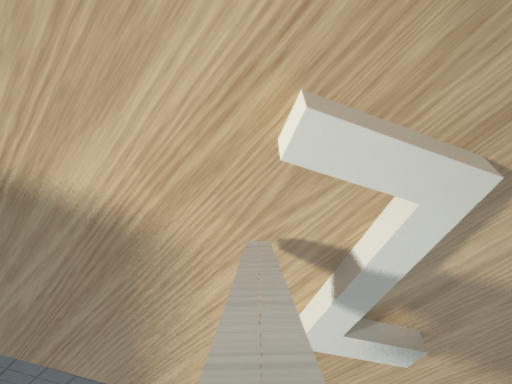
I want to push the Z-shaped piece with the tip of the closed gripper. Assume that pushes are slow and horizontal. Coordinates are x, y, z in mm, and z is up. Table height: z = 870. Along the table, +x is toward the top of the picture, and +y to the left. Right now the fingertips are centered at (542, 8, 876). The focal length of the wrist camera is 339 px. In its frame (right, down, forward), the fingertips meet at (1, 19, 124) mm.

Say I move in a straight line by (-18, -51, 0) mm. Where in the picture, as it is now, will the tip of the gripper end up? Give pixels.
(385, 275)

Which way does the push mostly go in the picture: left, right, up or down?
right

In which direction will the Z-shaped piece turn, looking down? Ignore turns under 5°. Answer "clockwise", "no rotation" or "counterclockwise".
no rotation

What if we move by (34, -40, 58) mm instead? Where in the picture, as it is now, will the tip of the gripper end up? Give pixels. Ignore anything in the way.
(496, 358)

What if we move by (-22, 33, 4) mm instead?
(175, 291)

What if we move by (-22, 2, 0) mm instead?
(253, 281)
